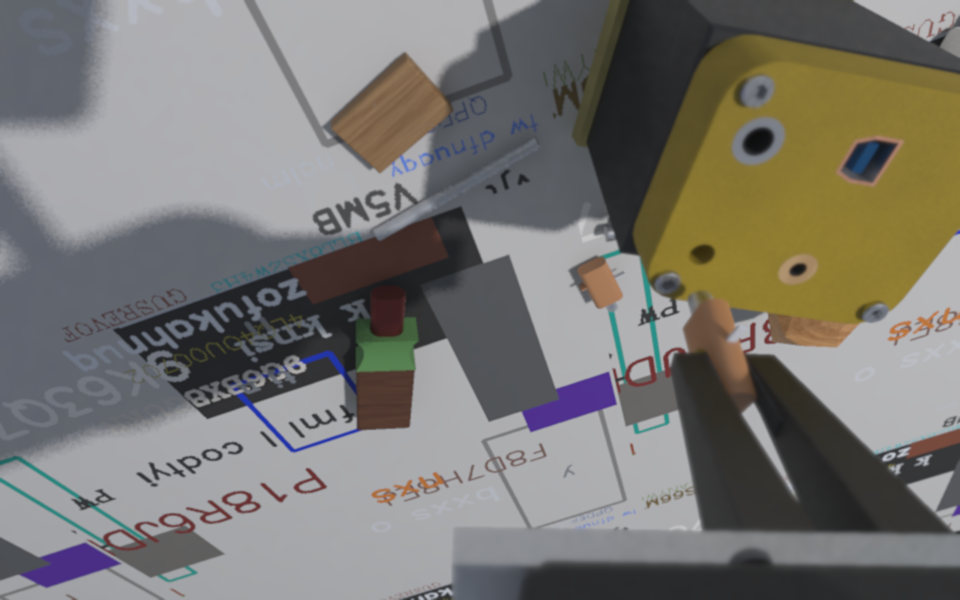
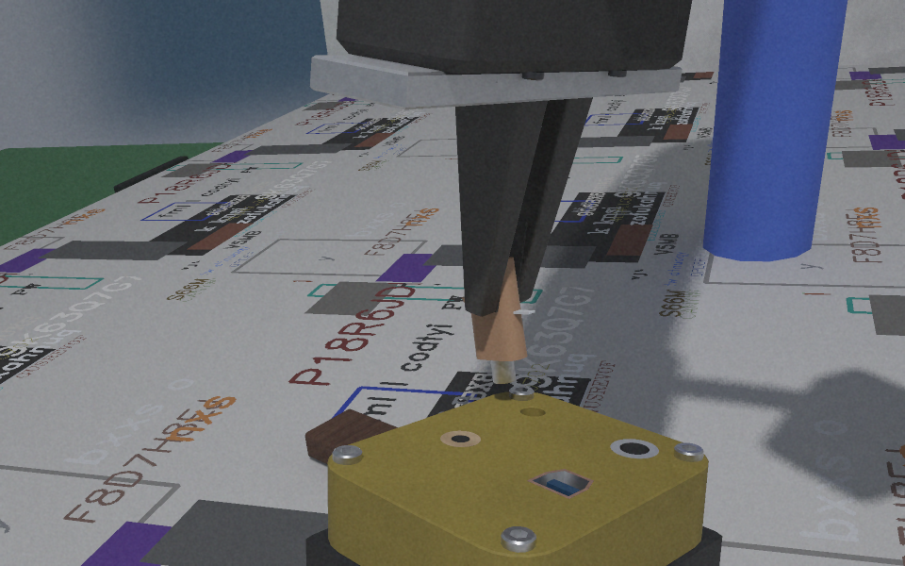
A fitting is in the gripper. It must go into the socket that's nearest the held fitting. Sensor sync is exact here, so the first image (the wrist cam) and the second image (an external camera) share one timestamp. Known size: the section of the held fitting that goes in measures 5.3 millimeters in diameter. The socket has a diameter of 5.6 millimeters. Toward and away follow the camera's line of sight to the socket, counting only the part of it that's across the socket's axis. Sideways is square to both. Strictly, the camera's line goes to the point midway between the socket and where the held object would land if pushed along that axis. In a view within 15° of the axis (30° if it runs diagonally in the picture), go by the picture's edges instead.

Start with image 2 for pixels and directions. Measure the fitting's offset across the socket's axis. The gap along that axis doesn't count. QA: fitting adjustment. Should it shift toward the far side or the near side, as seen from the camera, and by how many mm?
Near side, 4.2 mm

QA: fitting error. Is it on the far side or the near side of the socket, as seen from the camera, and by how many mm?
Far side, 4.2 mm

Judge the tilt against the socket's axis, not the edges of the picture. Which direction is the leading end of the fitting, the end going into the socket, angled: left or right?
right

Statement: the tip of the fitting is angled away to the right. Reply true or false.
true

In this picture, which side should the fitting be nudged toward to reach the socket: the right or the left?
It should be nudged toward the right.

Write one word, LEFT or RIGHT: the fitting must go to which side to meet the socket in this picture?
RIGHT

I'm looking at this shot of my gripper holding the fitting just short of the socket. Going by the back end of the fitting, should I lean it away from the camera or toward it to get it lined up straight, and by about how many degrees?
Toward the camera, 6°

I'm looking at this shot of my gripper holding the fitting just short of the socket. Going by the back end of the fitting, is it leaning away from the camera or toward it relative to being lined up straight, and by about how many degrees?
Away from the camera, 6°

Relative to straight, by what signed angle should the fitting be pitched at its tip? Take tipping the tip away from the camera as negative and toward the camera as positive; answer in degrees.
-6°
